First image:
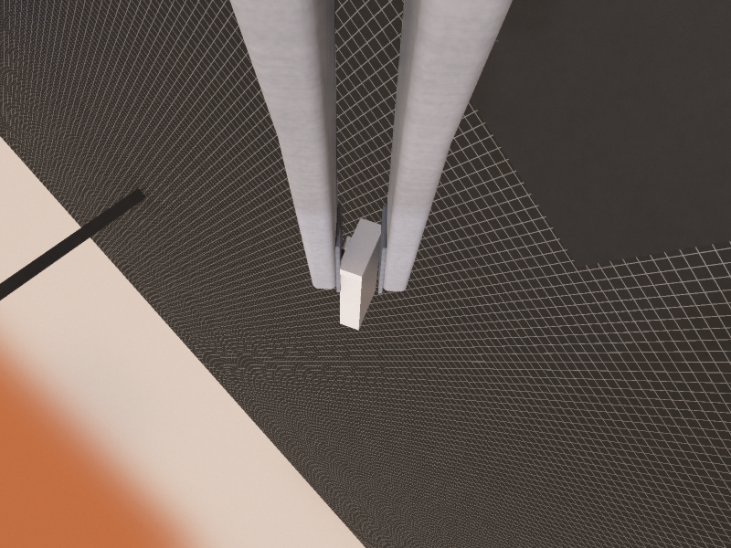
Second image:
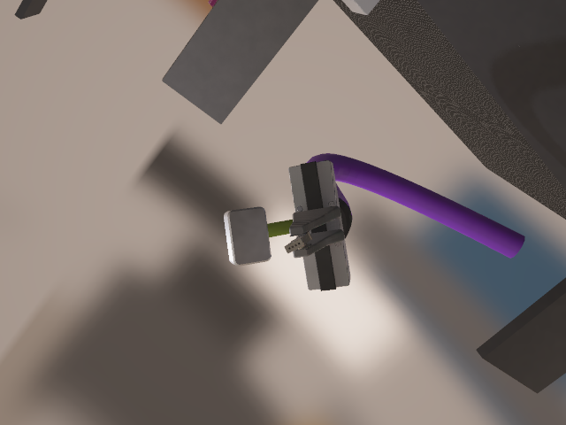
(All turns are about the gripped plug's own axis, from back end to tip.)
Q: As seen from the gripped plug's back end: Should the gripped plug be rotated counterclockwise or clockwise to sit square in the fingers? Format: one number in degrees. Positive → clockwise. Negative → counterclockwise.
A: -19
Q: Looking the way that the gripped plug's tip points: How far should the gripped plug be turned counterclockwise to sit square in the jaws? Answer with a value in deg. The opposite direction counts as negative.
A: 19
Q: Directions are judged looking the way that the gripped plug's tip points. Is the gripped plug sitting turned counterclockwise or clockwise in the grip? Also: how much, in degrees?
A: Clockwise, 19 deg
